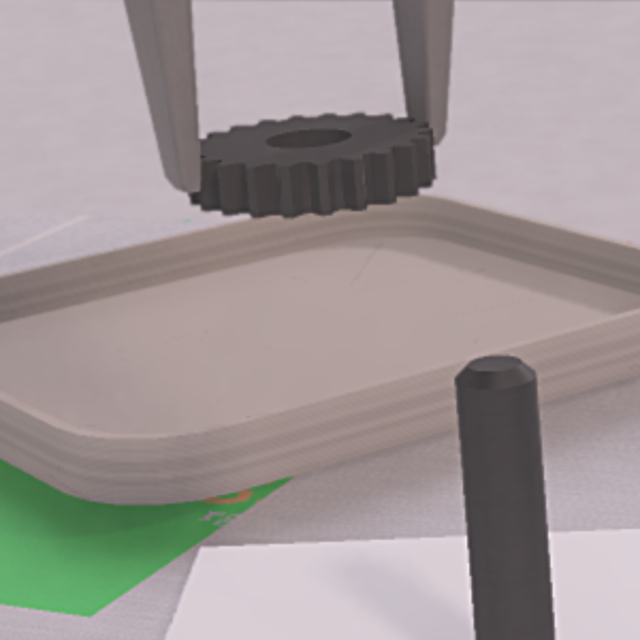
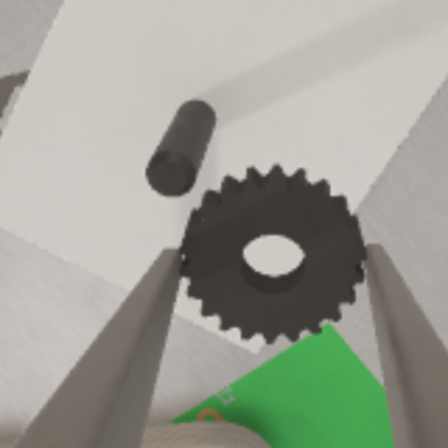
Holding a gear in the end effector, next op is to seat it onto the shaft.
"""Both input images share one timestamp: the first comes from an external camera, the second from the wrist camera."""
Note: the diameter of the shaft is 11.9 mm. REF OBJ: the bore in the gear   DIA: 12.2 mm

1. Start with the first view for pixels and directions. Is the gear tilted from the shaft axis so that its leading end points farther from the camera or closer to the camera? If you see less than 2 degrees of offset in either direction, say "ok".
ok
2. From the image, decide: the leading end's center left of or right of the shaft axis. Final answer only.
Left
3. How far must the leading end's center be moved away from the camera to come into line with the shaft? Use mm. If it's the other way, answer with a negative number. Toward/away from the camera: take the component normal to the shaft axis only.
8
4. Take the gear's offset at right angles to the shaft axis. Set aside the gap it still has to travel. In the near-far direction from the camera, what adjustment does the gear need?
Move it farther from the camera.
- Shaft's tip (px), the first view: (494, 363)
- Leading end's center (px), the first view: (312, 188)
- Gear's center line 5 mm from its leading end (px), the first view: (309, 153)
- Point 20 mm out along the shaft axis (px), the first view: (484, 229)
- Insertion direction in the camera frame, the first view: [0.09, 0.98, 0.18]
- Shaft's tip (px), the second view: (169, 177)
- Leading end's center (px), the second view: (273, 247)
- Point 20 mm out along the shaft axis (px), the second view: (154, 212)
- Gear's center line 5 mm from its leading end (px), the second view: (273, 259)
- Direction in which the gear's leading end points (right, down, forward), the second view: [-0.01, -0.36, 0.93]
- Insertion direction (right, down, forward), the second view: [-0.01, -0.36, 0.93]
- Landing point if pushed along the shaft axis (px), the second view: (276, 190)
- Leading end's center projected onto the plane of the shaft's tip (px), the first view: (330, 392)
